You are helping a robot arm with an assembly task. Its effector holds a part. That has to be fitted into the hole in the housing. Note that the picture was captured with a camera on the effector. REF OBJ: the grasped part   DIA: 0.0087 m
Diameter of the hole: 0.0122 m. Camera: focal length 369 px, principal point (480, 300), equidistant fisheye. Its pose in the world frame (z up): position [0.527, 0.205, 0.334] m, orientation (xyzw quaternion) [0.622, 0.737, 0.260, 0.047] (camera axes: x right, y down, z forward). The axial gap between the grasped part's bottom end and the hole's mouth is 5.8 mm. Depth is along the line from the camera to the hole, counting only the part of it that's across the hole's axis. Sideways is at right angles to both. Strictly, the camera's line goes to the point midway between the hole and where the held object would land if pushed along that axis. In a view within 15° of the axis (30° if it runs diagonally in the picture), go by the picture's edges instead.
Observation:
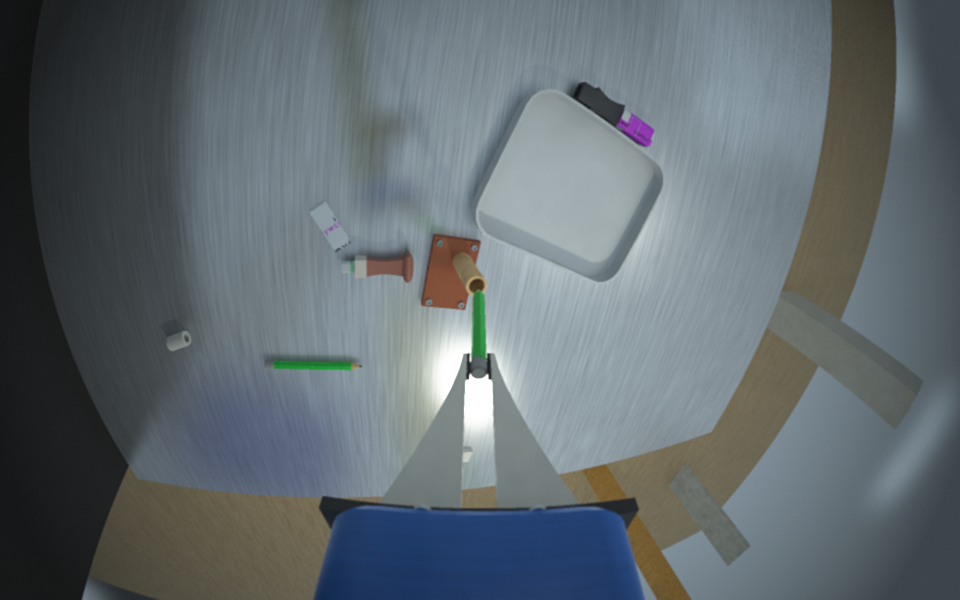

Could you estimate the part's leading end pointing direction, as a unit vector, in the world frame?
[-0.04, 0.25, -0.97]

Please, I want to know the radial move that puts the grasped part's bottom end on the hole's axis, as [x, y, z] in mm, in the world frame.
[-0.2, 0.1, 0.0]

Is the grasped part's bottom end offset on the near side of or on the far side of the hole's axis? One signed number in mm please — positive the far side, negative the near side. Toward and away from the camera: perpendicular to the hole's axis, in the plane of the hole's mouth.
0

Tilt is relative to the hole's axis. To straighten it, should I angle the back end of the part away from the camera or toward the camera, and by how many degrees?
Away from the camera, 8 degrees

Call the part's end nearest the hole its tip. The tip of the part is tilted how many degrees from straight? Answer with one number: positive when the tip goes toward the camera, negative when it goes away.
-8°

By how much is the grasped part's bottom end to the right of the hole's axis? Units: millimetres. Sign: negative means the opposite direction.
0

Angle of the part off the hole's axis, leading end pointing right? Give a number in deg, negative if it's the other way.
+12

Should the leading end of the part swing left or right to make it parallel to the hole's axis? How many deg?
Left, 12°
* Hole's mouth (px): (476, 286)
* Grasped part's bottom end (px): (478, 289)
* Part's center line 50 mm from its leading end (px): (478, 324)
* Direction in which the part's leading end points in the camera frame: [0.00, -0.44, 0.90]
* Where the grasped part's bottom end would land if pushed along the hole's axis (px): (476, 286)
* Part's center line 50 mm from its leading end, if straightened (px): (499, 323)
